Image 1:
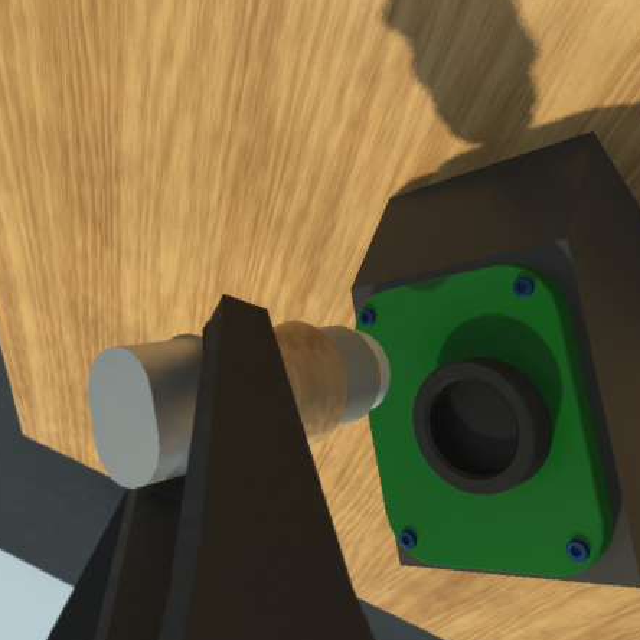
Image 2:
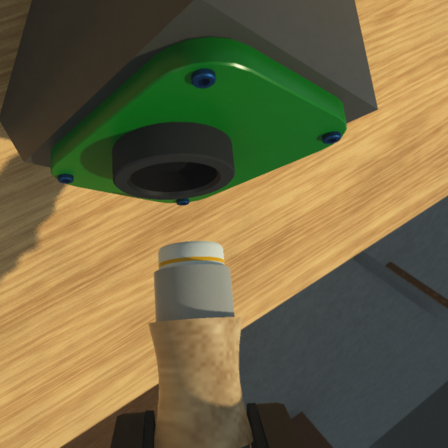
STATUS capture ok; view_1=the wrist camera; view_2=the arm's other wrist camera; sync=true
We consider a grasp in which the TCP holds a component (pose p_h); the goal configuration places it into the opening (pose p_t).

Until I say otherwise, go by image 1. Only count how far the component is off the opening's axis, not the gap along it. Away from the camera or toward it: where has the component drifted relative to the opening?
Away from it
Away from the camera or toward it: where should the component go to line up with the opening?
Toward it
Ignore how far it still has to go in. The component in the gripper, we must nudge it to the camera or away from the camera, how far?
To the camera, 14.6 mm.
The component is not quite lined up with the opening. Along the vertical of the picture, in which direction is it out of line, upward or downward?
Upward
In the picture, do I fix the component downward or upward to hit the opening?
Fix it downward in the picture.
